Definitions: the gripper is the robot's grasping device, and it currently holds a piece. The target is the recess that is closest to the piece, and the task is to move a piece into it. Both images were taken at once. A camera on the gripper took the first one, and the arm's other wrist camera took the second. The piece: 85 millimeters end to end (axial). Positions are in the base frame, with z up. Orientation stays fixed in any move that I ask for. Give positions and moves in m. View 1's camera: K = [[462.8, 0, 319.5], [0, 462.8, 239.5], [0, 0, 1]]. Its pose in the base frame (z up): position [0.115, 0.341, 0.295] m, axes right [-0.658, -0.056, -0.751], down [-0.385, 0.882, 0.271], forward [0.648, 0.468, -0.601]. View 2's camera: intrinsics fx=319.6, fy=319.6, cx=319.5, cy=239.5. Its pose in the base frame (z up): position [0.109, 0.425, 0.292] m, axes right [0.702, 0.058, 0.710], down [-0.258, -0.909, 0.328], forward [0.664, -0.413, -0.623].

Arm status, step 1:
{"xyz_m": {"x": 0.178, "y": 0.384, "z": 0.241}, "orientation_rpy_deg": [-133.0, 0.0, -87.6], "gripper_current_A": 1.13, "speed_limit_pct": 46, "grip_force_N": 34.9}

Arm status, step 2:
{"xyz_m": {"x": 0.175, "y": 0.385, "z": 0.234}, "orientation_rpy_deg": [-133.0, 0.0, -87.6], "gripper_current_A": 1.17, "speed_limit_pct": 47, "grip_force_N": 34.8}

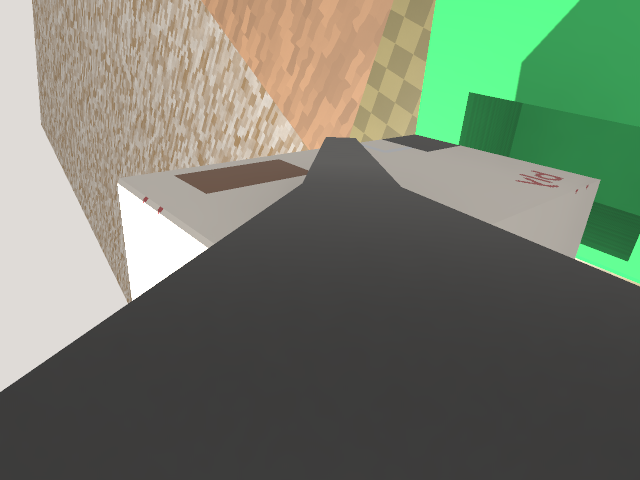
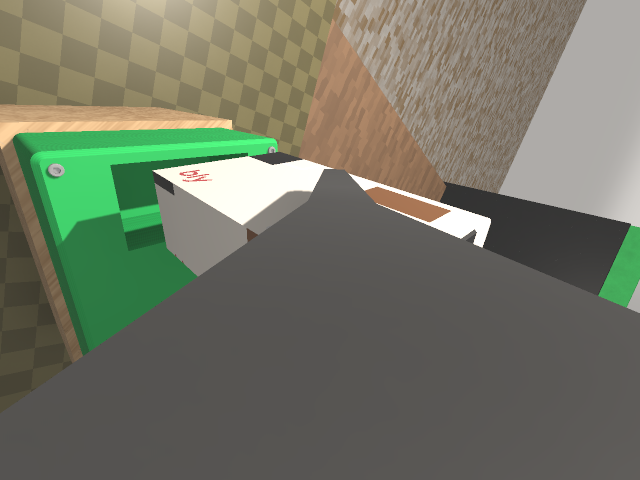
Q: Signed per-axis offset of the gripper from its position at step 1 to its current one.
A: {"x": -0.003, "y": 0.001, "z": -0.007}
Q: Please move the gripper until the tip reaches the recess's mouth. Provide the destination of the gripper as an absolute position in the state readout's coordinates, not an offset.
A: {"x": 0.172, "y": 0.379, "z": 0.211}
